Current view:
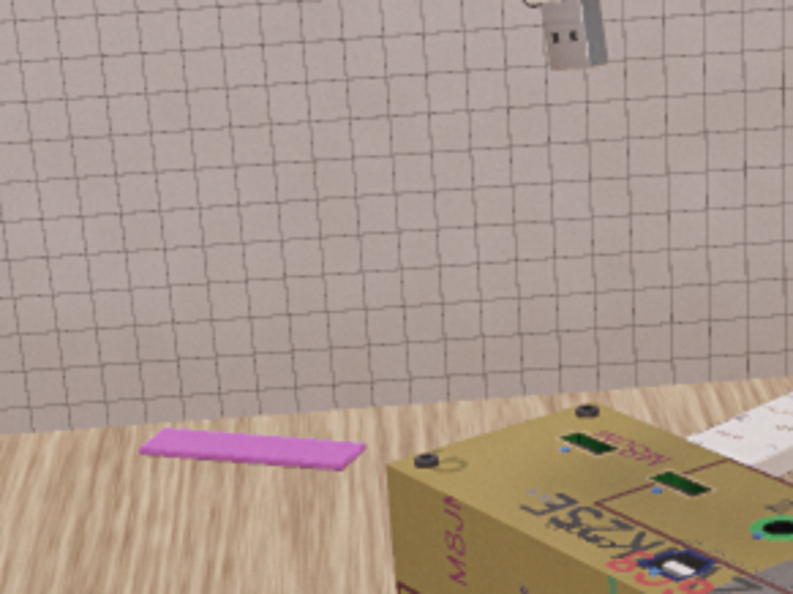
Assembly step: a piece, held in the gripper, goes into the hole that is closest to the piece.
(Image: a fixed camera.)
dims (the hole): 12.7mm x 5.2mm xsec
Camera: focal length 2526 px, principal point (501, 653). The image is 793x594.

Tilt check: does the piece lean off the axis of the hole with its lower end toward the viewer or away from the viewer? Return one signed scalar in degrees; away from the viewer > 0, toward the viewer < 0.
-9
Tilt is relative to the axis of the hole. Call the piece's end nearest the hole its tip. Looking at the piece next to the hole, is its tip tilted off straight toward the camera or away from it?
Its tip is tilted off toward the camera.
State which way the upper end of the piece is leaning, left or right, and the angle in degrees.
Left, 6 degrees
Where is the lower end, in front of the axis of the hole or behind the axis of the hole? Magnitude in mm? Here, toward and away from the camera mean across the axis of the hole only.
0.2 mm in front
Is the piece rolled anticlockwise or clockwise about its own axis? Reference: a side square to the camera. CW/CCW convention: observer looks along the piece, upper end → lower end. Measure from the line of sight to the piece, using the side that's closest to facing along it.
Anticlockwise
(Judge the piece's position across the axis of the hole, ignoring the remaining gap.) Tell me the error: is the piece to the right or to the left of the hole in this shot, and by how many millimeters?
To the right, 1.4 millimeters
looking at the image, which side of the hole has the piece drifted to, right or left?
right
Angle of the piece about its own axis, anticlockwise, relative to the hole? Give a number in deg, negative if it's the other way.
0
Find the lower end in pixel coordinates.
(579, 67)
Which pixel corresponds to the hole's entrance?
(588, 443)
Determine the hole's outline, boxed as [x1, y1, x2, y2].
[557, 431, 620, 456]
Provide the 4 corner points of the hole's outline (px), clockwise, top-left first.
(557, 438), (579, 431), (620, 449), (597, 456)
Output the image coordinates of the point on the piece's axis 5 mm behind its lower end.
(575, 38)
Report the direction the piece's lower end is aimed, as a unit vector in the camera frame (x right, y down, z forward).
[0.16, 0.95, 0.28]
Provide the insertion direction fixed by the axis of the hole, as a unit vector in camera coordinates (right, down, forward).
[0.06, 0.90, 0.44]
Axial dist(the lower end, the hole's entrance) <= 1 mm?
No
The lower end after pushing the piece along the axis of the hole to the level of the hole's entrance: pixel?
(595, 443)
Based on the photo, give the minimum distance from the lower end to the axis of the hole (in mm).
1.4
